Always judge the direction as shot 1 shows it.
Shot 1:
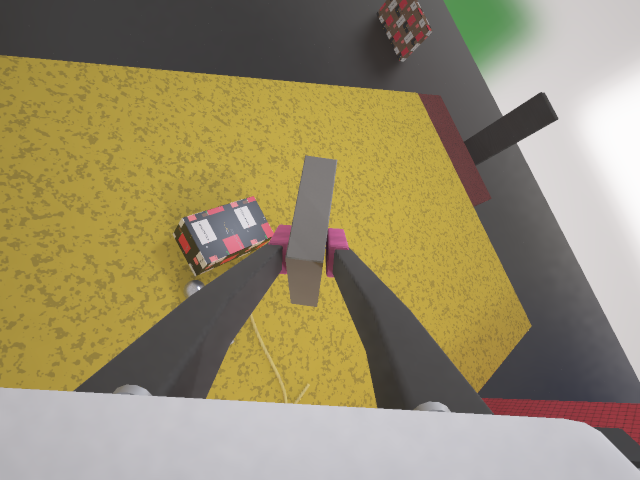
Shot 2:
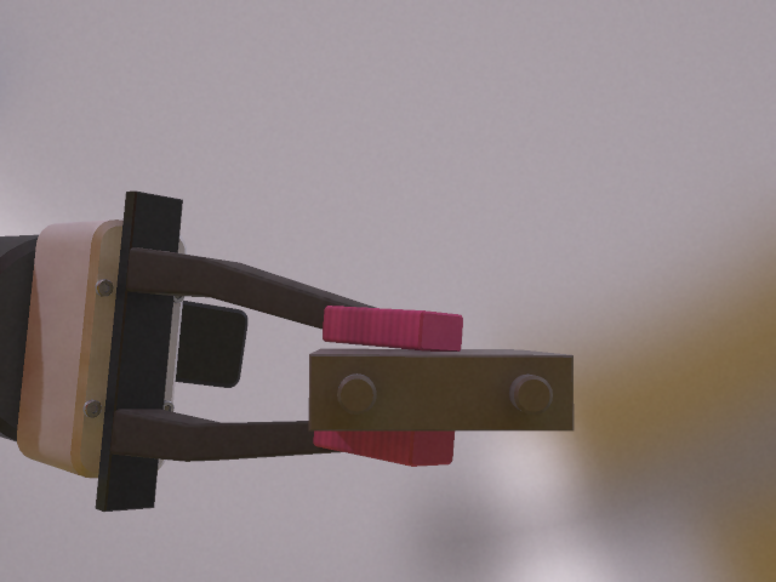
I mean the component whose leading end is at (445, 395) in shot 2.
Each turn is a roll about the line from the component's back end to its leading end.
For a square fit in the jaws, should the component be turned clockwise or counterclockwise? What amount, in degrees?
counterclockwise, 4°
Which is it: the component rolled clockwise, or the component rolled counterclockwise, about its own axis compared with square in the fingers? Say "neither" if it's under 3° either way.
clockwise
